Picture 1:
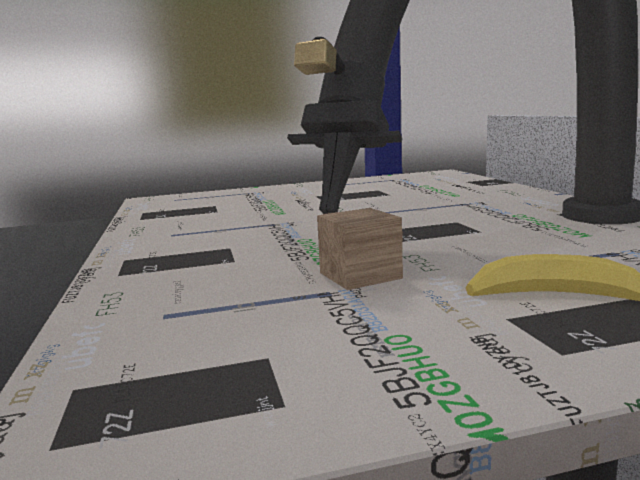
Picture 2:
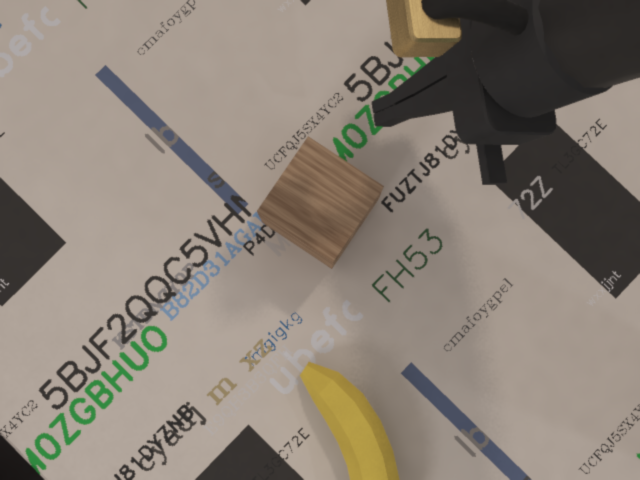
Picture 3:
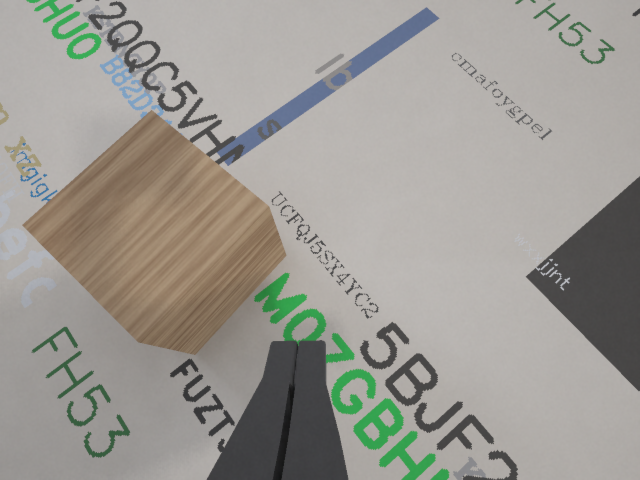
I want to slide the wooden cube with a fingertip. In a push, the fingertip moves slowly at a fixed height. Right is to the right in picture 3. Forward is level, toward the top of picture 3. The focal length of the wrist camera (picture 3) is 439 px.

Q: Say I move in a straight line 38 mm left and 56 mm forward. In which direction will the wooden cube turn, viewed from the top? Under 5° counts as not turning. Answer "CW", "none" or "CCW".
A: CCW

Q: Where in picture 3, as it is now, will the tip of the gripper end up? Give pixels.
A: (190, 192)

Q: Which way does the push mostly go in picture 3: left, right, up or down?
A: up

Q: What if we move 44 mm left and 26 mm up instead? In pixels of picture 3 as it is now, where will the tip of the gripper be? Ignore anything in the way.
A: (113, 355)

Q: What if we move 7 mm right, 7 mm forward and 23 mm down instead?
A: (322, 343)
